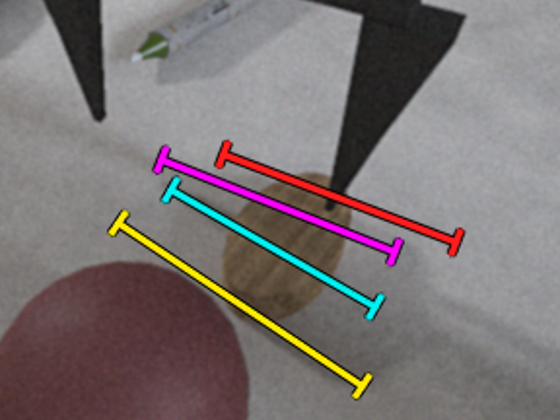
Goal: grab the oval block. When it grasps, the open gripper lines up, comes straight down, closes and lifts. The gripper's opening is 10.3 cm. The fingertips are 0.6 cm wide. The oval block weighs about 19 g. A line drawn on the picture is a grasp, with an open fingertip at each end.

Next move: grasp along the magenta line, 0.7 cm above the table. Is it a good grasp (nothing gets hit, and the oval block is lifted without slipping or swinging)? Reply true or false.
true
